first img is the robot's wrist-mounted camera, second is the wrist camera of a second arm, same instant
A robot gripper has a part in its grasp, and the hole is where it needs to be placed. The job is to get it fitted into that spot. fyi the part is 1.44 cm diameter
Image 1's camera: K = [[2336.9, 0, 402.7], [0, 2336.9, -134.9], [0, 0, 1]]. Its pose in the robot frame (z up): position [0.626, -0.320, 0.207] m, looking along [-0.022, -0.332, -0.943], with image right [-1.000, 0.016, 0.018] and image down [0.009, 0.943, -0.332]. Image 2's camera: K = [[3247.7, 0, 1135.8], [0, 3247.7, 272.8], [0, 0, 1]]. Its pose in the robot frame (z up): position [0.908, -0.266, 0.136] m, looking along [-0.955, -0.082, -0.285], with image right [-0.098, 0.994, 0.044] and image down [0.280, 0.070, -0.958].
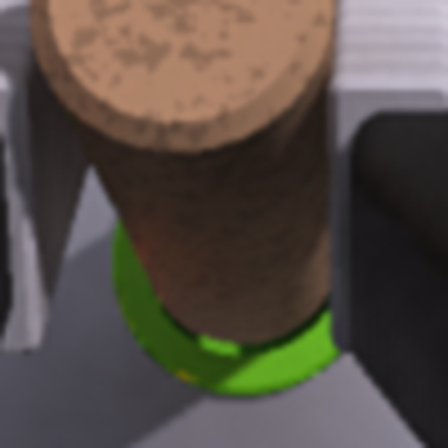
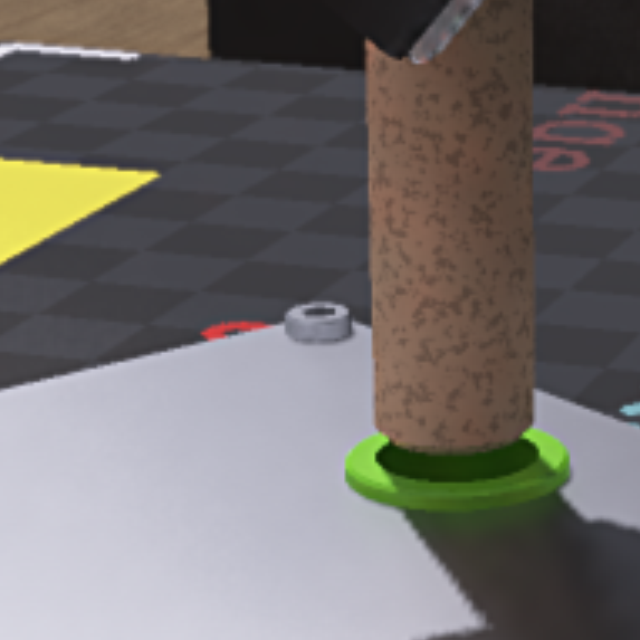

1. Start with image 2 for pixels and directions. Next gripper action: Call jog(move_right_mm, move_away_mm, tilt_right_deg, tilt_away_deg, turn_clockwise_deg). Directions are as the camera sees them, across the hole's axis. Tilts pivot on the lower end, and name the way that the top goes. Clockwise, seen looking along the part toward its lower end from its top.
jog(0.2, 0.0, 0, 0, 0)
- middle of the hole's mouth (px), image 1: (246, 255)
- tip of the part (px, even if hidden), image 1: (243, 247)
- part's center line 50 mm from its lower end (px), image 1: (201, 83)
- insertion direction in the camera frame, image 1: [-0.02, 0.33, 0.94]
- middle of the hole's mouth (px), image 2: (457, 454)
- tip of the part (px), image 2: (455, 432)
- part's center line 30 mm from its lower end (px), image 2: (450, 113)
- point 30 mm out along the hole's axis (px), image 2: (452, 137)
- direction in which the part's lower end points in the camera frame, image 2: [-0.05, 0.96, 0.28]
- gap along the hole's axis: 2 mm
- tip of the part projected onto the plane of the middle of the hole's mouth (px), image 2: (455, 454)
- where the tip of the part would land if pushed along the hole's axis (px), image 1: (244, 252)
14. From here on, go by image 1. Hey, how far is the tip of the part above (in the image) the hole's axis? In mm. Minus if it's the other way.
0
